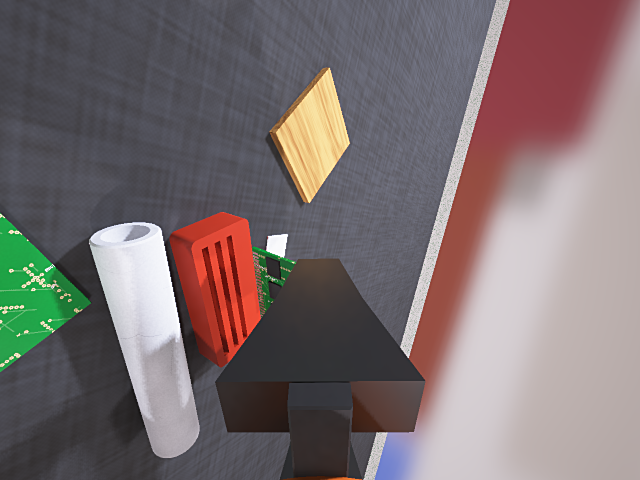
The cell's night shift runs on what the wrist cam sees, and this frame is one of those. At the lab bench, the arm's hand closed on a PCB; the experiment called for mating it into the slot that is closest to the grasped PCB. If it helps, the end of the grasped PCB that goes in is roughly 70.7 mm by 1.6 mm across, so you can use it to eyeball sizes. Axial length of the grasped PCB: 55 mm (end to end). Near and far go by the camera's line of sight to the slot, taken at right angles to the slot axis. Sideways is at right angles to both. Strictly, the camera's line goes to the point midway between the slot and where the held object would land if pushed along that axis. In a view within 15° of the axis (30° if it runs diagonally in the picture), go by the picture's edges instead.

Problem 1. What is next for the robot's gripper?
It's lined up and straight, so push it straight in.
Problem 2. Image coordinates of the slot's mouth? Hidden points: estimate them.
(238, 292)
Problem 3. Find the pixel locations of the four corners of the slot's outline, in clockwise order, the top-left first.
(226, 237), (231, 234), (247, 336), (243, 340)
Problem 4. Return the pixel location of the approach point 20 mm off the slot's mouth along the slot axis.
(263, 304)
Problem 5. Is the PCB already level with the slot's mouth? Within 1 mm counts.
No
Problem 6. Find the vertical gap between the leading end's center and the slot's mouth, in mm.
17.5
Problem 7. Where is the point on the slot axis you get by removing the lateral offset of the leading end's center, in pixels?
(260, 303)
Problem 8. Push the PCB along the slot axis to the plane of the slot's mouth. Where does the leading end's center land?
(238, 292)
